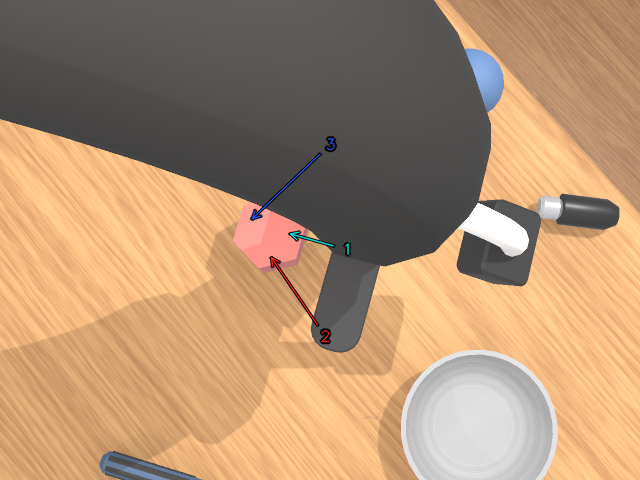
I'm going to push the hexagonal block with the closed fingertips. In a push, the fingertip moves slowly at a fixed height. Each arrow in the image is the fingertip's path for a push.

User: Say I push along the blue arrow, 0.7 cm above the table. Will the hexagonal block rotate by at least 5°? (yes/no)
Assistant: yes

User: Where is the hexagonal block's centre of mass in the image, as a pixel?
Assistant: (271, 235)
